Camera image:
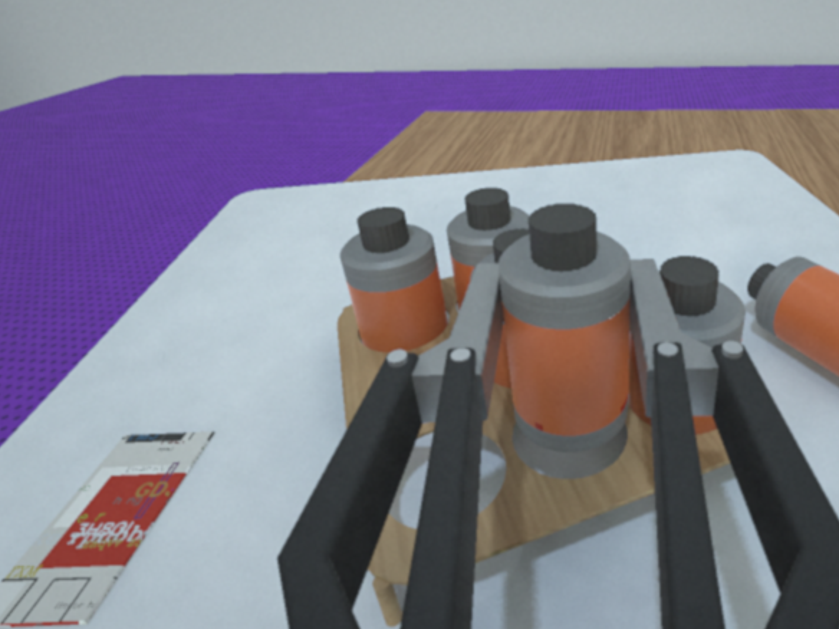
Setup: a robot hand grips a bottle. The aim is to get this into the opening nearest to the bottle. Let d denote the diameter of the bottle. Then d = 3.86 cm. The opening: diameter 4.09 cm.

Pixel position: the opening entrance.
[569, 430]
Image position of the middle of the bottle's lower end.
[571, 411]
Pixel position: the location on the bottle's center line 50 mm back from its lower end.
[565, 290]
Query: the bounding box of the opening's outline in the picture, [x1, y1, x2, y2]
[512, 389, 627, 479]
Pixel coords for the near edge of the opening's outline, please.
[572, 479]
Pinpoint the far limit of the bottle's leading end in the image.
[569, 377]
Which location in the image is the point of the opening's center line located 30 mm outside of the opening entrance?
[566, 364]
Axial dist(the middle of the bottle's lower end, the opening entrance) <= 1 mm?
No
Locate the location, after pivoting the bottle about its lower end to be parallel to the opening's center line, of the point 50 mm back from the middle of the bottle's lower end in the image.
[565, 290]
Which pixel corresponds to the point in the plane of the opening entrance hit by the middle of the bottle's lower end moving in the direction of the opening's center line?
[572, 431]
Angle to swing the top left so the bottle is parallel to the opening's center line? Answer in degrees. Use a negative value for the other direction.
0
